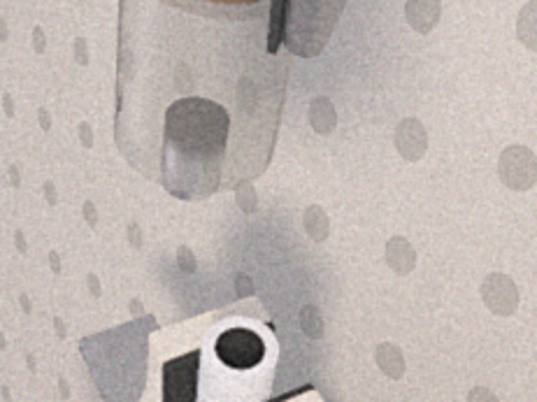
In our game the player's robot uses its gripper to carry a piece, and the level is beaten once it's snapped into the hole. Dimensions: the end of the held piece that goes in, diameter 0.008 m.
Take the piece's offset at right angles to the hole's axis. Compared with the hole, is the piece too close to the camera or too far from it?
Too far

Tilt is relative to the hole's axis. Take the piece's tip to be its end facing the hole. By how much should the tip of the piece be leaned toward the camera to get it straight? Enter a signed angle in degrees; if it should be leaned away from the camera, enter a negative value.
-2.2°

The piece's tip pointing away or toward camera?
toward

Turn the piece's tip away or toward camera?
away

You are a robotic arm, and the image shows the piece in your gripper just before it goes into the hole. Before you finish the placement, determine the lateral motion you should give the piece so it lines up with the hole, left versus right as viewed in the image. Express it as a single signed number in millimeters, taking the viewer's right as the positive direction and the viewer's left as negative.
+9.7 mm

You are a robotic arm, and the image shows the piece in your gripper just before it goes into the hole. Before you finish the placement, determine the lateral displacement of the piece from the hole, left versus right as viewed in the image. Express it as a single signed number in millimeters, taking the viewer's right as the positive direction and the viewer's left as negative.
-9.7 mm

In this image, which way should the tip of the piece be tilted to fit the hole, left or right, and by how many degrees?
Right, 3.3 degrees

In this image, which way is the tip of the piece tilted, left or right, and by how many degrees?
Left, 3.3 degrees
